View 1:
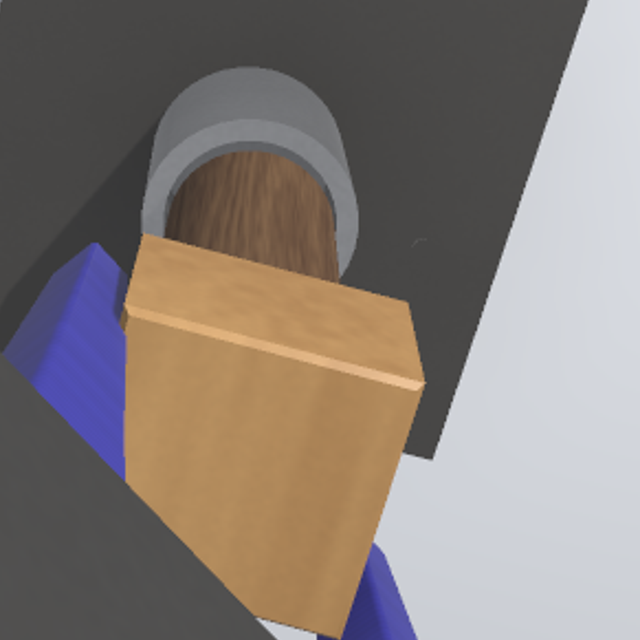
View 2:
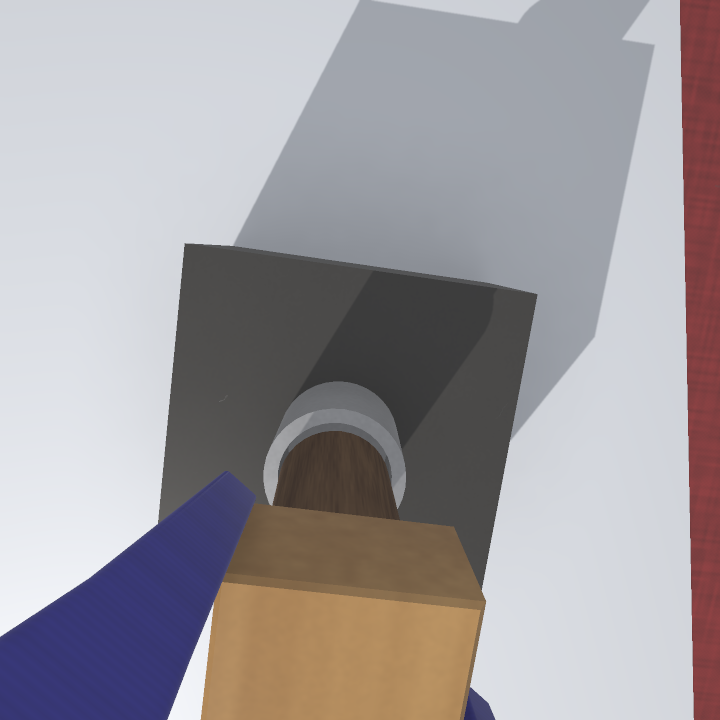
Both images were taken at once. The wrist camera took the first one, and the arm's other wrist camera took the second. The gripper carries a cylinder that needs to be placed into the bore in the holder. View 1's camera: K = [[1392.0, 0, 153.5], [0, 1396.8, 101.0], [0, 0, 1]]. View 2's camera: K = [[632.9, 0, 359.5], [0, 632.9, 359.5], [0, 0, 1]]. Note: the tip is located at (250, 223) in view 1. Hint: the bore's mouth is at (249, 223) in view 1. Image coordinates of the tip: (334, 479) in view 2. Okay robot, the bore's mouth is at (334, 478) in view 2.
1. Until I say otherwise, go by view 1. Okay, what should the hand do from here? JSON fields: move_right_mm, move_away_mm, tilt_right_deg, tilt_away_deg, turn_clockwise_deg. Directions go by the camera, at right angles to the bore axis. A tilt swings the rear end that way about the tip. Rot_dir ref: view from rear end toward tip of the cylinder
{"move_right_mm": -0.1, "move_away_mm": 0.1, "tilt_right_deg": 2, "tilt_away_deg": 1, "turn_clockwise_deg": 0}
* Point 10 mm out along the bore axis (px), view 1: (250, 259)
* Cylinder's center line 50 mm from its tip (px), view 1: (235, 467)
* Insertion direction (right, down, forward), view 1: [0.05, -0.28, 0.96]
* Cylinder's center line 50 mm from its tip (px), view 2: (335, 695)
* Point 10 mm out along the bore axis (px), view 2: (332, 502)
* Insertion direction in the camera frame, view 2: [-0.01, -0.17, 0.99]
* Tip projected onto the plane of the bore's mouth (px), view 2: (334, 478)
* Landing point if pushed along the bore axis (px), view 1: (250, 222)
